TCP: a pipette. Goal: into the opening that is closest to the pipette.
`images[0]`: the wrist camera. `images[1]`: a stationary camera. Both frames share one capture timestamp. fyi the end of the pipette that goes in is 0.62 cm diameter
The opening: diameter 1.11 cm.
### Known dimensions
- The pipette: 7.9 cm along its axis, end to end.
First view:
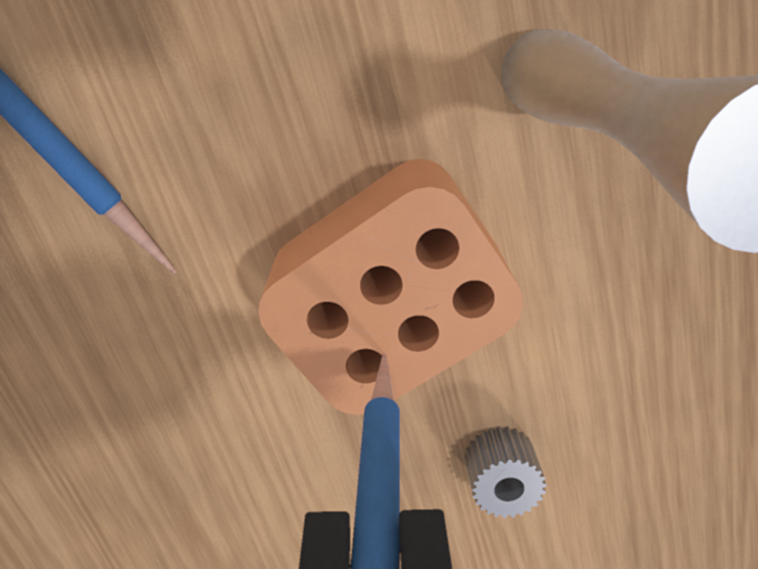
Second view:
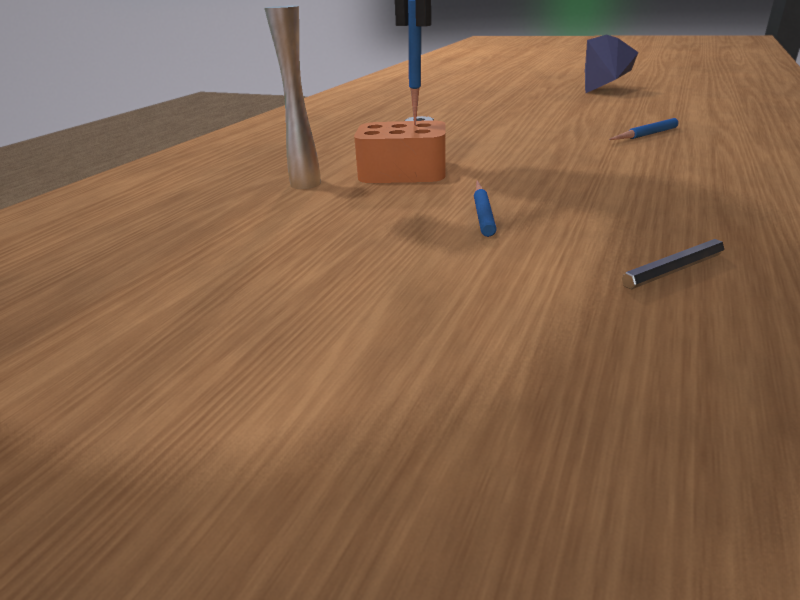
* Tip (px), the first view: [384, 356]
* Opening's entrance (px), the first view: [365, 366]
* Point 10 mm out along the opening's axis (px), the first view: [365, 386]
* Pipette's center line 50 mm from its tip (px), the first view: [378, 481]
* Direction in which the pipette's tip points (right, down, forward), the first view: [0.03, -0.39, 0.92]
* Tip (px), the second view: [415, 125]
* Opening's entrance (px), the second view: [423, 125]
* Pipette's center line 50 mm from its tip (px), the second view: [414, 48]
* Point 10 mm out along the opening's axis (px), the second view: [423, 110]
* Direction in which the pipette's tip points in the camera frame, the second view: [0.02, 0.84, 0.55]
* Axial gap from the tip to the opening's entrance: 0 mm
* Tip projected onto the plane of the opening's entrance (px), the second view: [415, 125]
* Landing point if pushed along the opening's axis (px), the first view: [384, 356]
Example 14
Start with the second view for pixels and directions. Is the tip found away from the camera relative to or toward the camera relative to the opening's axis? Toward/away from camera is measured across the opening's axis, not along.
Away
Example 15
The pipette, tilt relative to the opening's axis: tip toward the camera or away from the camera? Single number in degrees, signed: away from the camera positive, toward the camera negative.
2
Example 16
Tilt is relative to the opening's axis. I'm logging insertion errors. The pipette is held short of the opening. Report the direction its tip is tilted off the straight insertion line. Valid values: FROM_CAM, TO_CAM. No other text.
FROM_CAM
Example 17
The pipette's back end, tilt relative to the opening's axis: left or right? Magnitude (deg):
Right, 2 degrees
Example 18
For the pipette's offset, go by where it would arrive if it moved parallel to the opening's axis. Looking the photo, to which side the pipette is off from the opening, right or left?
Left
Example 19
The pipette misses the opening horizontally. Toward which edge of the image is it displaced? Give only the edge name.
left
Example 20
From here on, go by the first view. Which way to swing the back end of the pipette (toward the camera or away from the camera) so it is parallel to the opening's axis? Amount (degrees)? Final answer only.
Away, 1 degree
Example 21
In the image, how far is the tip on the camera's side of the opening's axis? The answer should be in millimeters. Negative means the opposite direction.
3
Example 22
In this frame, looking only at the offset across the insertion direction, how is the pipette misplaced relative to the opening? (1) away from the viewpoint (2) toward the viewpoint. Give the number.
2
